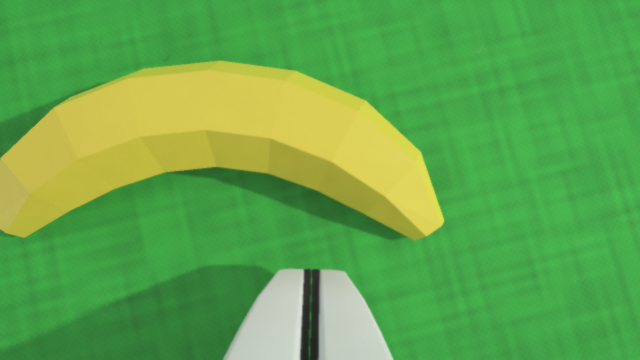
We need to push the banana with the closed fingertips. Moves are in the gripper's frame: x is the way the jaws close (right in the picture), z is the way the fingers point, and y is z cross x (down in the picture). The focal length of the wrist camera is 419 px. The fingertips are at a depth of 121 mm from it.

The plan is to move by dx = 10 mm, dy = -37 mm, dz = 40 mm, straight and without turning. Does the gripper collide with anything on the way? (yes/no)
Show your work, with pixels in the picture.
Path of the gripper's tip: [311, 273] to [350, 92]
Height above the table: 15 mm to 15 mm
After 22 mm, a finger hits the banana at [351, 194].
Answer: yes

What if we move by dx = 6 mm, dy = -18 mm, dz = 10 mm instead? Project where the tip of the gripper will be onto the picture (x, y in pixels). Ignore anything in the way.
[333, 208]
